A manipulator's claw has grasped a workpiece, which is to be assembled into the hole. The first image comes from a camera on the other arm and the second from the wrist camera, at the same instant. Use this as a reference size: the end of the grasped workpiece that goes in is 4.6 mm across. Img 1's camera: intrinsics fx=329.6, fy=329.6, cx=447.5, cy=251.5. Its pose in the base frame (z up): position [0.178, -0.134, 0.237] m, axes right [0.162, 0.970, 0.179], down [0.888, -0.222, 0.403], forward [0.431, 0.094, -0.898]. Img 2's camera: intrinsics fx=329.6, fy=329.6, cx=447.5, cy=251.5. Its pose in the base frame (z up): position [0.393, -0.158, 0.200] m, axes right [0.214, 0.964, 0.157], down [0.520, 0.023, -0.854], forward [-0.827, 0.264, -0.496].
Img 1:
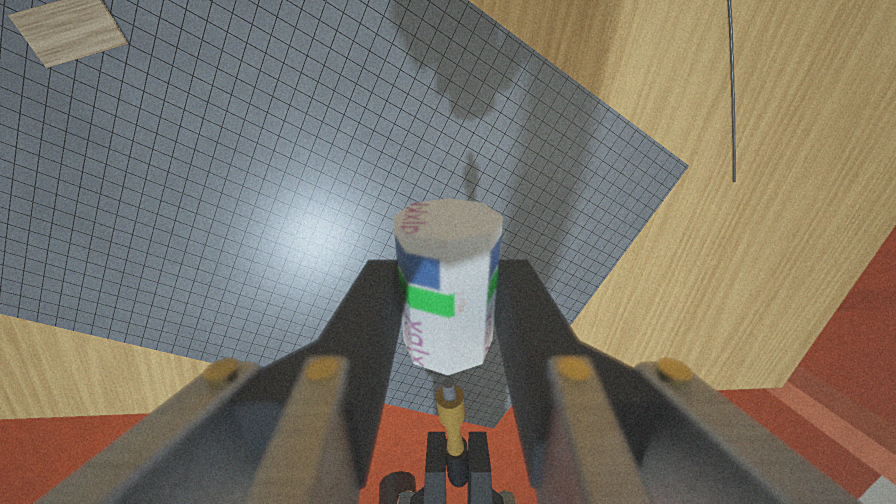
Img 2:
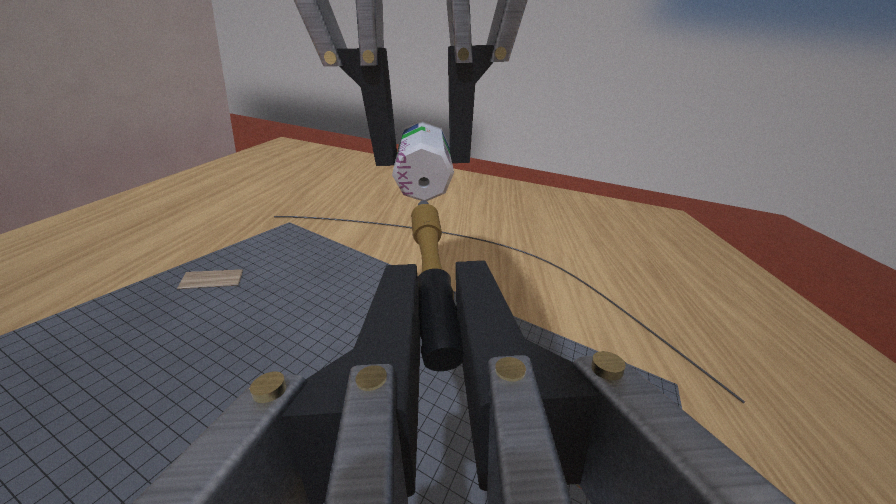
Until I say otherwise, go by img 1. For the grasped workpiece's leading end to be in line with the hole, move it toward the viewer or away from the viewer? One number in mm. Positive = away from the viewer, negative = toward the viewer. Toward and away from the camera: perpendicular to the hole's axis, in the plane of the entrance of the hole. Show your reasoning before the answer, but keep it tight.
Img 1: tip at (448, 383), hole at (448, 336)
Img 2: tip at (423, 205), hole at (423, 182)
Let g be the gap along the axis, d the offset away from img 1's camera, and s the offset to the right in img 1
s ≈ -0.1 mm
In img 1 it looks 16.5 mm out along the axis: 0.73 g - 0.68 d = 16.5
In img 2 it looks 8.9 mm out along the axis: 0.39 g + 0.92 d - 0.07 s = 8.9
Solving: g = 22.7 mm, d = 0.1 mm
So: -0.1

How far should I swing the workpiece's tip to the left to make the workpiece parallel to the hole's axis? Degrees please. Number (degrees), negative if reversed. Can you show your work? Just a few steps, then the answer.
Tip at (448, 383)
50 mm back along its center line: (456, 453)
If it were straight, that would be at (448, 462)
The difference has a component of 8.1 px to the right
At about 2.27 px/mm, that's 8.1 / 2.27 = 3.6 mm
Its back end leans asin(3.6 / 50) = 4° that way, so its tip points to the left
So: -4

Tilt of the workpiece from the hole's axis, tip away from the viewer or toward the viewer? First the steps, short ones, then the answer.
Tip at (448, 383)
50 mm back along its center line: (456, 453)
If it were straight, that would be at (448, 462)
The difference has a component of 8.3 px away from the viewer
At about 2.33 px/mm, that's 8.3 / 2.33 = 3.6 mm
Its back end leans asin(3.6 / 50) = 4° that way, so its tip points toward the viewer
So: Toward
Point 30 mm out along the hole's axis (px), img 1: (448, 396)
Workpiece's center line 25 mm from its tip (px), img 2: (428, 242)
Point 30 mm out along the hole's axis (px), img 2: (423, 213)
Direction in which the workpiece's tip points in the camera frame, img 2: [-0.13, -0.62, 0.77]
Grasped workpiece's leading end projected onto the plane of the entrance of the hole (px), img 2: (423, 182)
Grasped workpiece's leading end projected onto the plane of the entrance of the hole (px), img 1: (448, 335)
